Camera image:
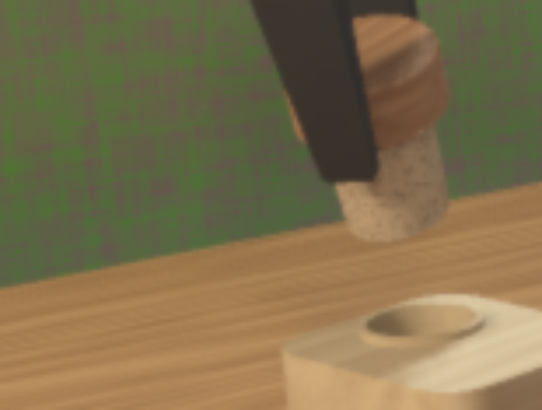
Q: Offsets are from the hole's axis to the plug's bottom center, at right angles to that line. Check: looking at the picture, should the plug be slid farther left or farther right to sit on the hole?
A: Farther right
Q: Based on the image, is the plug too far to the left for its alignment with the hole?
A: Yes
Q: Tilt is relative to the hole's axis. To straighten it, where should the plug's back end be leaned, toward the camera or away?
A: It should be leaned away from the camera.
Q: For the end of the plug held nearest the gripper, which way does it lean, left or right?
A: left
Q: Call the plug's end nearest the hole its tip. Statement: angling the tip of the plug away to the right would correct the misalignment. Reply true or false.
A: false
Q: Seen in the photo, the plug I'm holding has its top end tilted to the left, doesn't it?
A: Yes
